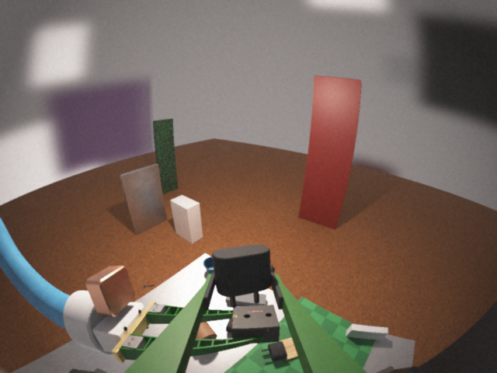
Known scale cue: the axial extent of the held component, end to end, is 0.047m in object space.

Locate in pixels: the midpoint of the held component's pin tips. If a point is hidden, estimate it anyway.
(245, 304)
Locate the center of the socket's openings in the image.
(257, 315)
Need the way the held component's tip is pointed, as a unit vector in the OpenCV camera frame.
[0.06, 1.00, -0.02]
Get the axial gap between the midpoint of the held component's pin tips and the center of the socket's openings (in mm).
20.7 mm
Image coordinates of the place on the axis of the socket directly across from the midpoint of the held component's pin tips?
(257, 296)
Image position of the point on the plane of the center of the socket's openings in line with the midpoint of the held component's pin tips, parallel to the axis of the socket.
(246, 324)
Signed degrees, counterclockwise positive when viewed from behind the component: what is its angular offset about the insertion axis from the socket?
+15
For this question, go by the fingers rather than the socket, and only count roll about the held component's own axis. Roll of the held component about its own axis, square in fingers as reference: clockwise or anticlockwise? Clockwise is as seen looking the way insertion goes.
Anticlockwise
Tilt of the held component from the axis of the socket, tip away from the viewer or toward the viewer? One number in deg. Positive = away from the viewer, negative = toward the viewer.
0
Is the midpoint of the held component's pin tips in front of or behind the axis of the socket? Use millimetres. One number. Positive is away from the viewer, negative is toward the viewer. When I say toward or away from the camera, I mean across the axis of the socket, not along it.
-12.0
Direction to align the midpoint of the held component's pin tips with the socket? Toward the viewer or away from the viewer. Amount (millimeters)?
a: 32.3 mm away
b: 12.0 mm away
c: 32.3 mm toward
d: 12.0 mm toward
b
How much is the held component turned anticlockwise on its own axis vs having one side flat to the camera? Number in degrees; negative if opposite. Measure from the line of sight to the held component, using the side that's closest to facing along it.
14
